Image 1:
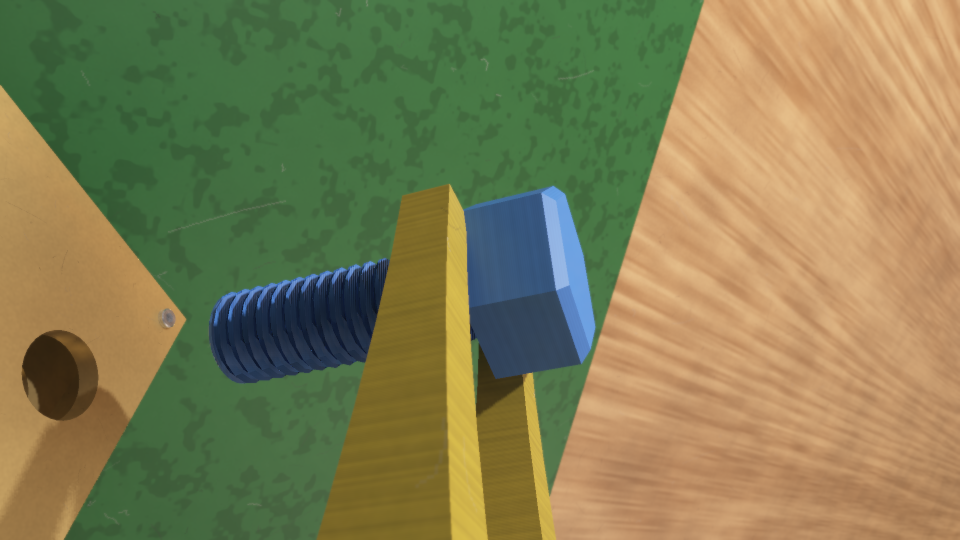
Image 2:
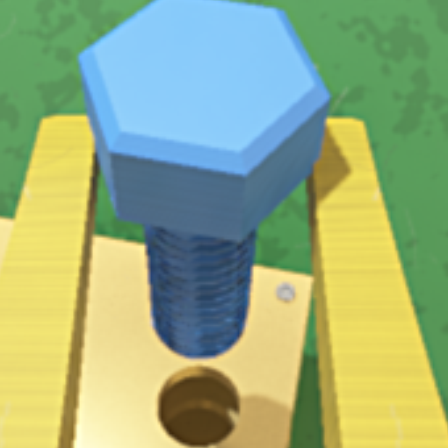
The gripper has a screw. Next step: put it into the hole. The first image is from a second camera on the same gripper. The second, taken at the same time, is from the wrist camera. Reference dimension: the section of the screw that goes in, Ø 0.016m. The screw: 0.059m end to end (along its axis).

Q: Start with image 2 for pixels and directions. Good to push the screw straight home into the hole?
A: Yes. It's lined up and straight, so guide it straight in.
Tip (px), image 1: (236, 338)
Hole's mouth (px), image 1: (62, 374)
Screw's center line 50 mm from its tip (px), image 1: (519, 280)
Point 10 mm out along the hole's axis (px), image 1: (107, 365)
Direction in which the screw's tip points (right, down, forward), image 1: [-0.95, 0.20, 0.25]
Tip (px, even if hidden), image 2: (199, 316)
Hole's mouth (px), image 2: (198, 405)
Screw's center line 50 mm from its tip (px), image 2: (201, 118)
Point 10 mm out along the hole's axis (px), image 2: (198, 384)
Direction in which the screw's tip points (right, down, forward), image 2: [-0.02, 0.63, 0.77]
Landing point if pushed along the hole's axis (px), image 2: (198, 405)
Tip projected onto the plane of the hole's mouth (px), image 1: (62, 374)
